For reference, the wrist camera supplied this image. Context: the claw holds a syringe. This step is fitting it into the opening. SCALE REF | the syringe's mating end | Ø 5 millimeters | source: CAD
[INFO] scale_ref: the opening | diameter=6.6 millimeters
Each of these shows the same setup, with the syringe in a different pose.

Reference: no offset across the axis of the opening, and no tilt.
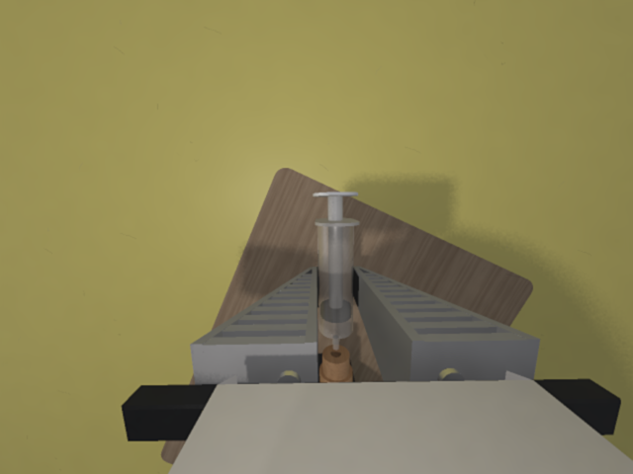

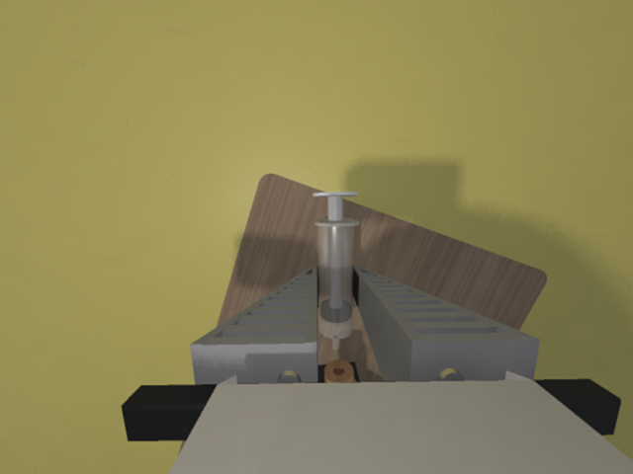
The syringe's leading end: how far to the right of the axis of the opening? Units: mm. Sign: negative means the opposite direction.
-0.3
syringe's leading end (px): (335, 347)
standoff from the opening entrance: 7.2 mm

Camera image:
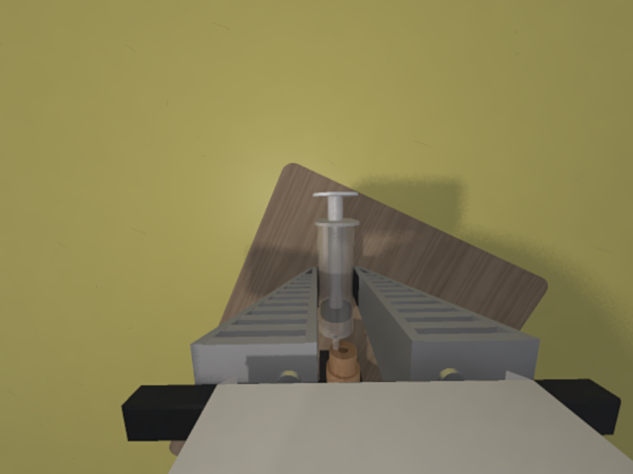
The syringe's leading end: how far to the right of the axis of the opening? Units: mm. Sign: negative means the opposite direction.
-4.5
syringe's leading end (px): (335, 347)
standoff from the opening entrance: 0.6 mm

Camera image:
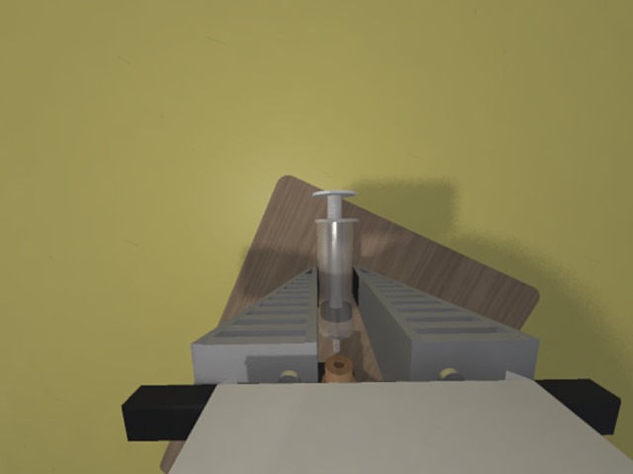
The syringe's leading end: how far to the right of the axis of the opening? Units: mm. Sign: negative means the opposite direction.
-1.3
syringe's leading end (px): (336, 350)
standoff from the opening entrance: 9.3 mm

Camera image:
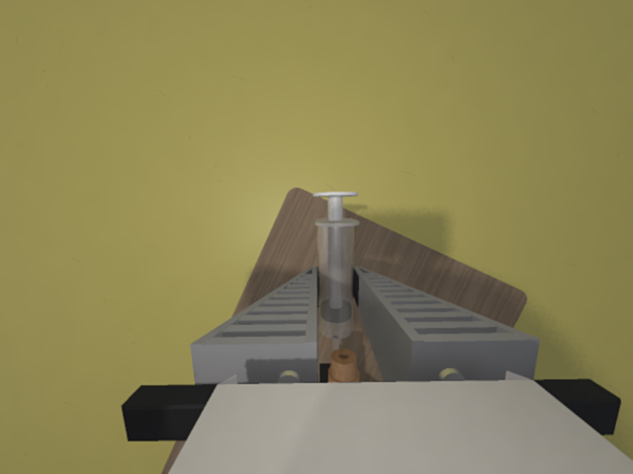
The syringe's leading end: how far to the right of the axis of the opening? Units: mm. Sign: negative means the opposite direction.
-5.0
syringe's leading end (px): (335, 347)
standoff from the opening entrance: 10.9 mm

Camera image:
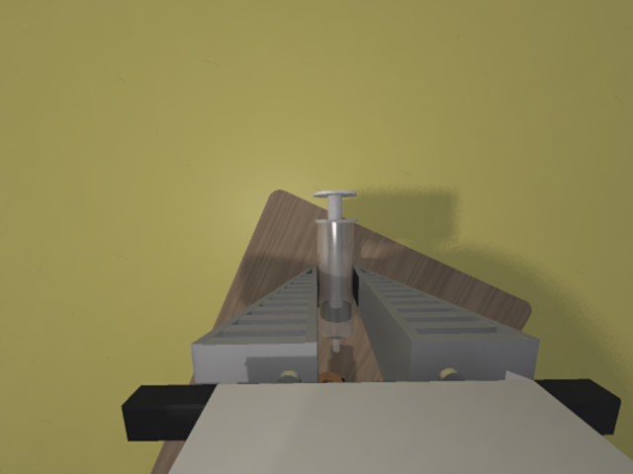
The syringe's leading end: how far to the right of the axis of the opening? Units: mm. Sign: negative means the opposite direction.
5.1
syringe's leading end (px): (336, 350)
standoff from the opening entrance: 18.1 mm

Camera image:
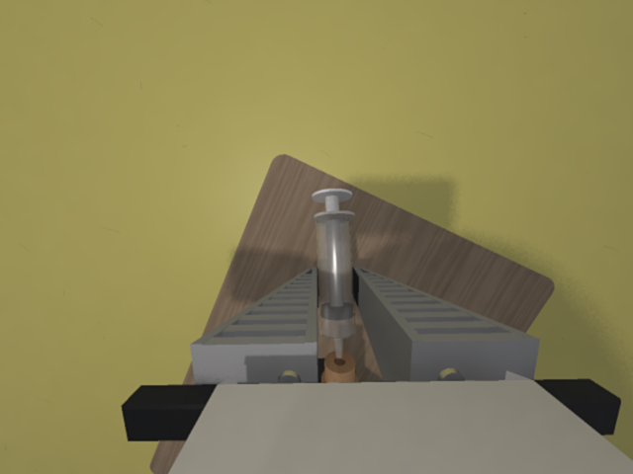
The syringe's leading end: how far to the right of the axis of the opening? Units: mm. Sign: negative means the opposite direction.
-0.4
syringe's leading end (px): (339, 356)
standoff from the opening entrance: 0.7 mm

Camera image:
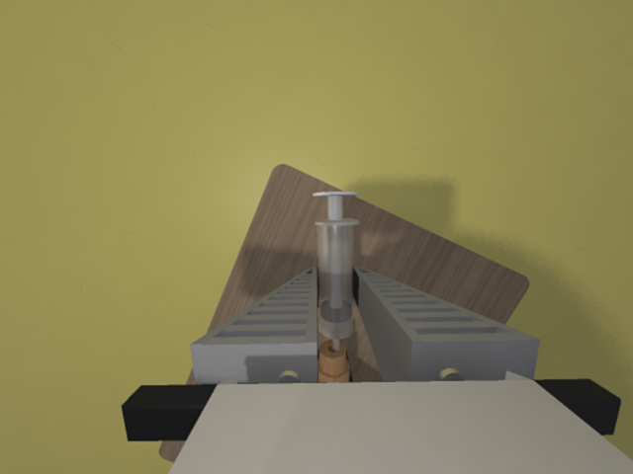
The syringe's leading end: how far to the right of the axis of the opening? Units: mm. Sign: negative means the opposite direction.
2.2
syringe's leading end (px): (336, 348)
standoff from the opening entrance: 1.1 mm
